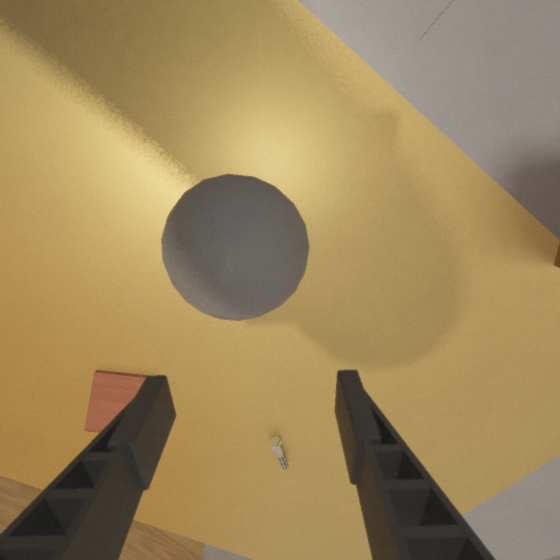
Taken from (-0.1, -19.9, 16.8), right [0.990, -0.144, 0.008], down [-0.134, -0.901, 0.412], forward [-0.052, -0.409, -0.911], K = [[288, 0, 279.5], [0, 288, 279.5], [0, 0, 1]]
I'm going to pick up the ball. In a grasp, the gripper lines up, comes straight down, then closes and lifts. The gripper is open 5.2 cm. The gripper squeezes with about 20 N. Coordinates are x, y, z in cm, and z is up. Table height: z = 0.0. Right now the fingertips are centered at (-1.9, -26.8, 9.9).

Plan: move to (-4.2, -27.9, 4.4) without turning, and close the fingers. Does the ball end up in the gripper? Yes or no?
No
